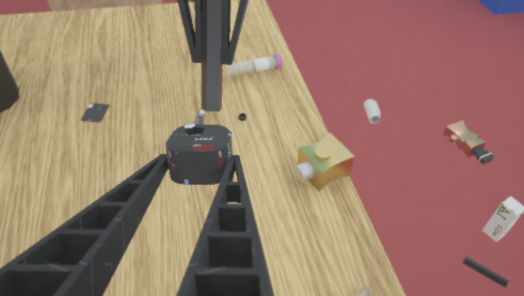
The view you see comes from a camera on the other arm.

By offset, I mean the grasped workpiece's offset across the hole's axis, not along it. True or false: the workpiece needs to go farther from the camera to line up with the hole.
True
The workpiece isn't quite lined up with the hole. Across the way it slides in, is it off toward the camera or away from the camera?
toward
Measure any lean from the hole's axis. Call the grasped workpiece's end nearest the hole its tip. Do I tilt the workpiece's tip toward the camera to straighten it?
No.
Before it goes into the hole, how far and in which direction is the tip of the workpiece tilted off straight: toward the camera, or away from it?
8.2° toward the camera
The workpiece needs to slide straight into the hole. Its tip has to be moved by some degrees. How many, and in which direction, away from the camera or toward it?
8.2 degrees, away from the camera.
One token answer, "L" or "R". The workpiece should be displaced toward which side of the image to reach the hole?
L
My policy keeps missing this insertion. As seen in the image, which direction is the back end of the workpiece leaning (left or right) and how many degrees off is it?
Right, 4.9 degrees
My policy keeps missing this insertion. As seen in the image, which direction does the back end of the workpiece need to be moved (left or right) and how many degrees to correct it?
Left, 4.9 degrees
